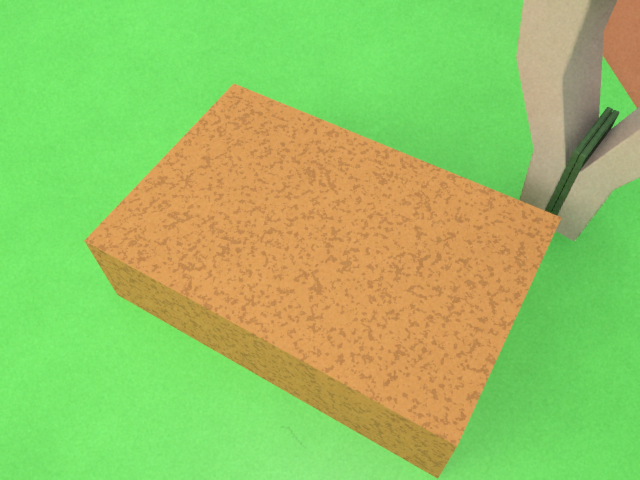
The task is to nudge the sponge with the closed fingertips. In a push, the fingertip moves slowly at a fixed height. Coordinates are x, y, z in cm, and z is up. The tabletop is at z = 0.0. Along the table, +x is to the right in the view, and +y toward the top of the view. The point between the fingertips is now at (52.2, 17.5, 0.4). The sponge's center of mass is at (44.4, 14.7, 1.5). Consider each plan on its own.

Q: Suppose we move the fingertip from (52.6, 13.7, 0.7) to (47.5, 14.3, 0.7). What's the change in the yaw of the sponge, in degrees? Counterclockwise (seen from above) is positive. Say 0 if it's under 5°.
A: 0

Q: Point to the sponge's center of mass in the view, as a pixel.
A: (324, 258)

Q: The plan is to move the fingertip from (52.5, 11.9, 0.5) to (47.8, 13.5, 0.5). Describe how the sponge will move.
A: It slides along with almost no turn.
